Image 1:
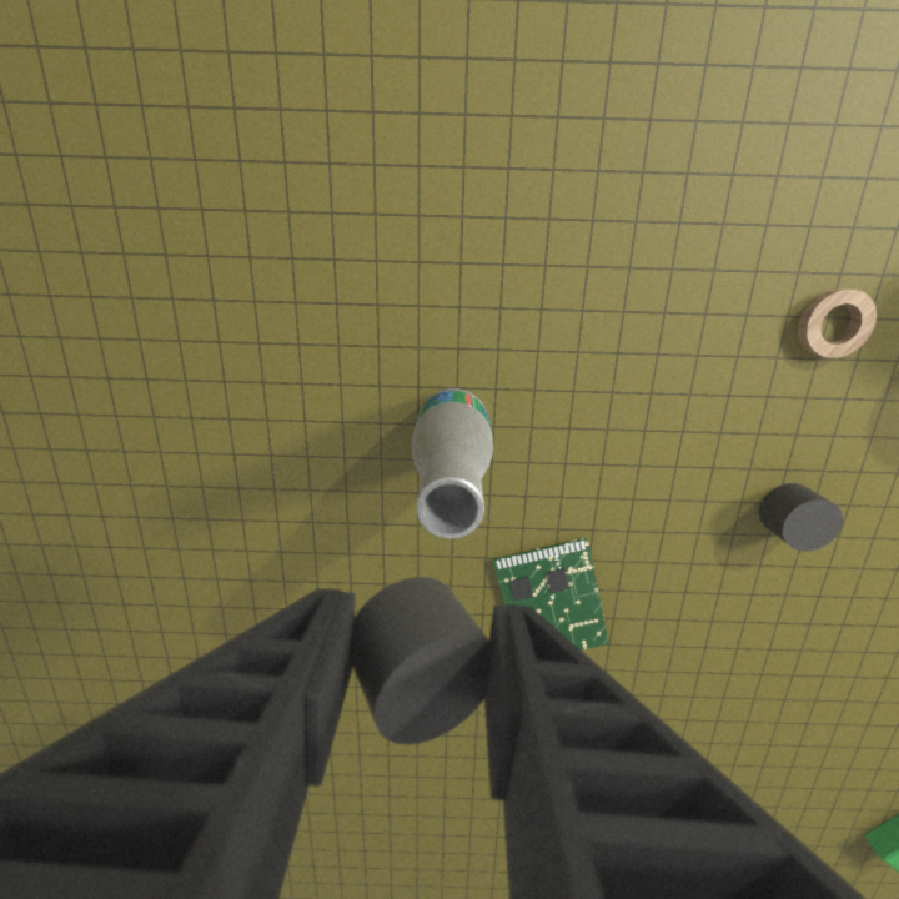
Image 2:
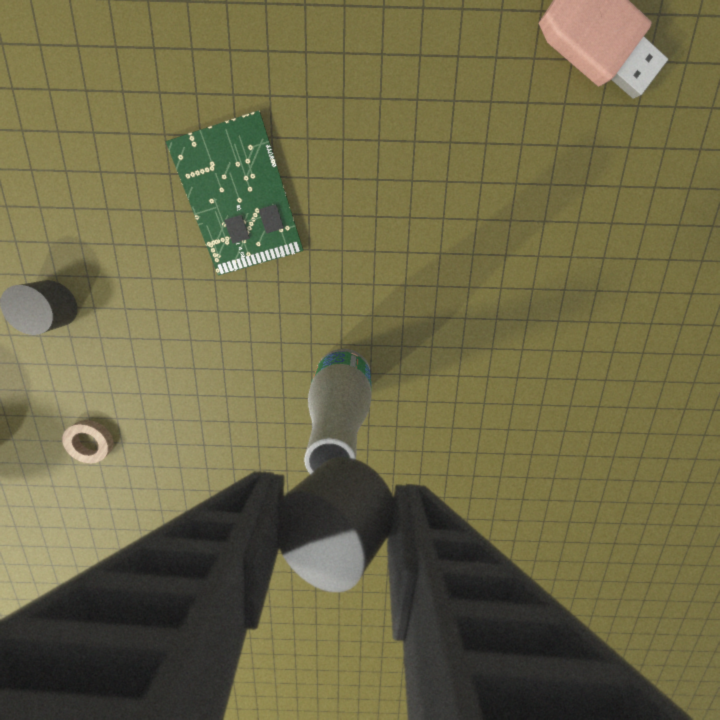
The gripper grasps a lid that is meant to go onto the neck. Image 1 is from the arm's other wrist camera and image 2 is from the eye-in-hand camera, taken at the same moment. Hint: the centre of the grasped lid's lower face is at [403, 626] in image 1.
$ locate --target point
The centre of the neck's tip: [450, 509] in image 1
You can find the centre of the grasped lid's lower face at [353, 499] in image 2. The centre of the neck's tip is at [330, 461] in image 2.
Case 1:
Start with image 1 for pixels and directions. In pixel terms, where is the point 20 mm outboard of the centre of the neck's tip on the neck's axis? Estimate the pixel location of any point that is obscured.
[448, 561]
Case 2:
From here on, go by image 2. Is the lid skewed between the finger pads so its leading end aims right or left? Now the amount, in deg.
right, 27.9°
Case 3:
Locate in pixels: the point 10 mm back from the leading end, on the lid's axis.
[327, 528]
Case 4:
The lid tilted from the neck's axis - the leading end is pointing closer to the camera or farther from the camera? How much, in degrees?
farther, 1.3°
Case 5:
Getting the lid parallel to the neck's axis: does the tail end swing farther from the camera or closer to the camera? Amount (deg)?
farther, 1.3°
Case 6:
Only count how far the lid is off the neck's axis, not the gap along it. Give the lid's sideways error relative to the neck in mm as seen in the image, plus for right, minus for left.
+7 mm
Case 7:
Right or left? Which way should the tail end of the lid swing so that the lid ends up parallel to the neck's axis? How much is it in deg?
right, 27.9°
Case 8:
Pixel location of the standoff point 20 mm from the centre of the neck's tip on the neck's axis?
[322, 511]
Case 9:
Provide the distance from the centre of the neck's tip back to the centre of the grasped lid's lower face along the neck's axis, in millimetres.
26 mm
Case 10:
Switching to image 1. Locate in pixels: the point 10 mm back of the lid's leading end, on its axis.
[428, 669]
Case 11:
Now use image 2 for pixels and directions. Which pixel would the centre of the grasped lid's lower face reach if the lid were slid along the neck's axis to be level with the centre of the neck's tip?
[356, 435]
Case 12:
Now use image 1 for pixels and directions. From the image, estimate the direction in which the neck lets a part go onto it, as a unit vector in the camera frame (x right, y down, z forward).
[0.01, -0.33, 0.94]
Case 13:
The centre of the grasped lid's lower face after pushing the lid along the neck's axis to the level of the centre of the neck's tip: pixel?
[416, 544]
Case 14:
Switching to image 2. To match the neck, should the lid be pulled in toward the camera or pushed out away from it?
Pushed out
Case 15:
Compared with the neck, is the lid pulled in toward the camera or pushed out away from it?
Pulled in
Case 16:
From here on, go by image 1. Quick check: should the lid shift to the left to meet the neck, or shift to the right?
It should shift to the right.
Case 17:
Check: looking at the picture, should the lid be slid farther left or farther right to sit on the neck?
Farther right
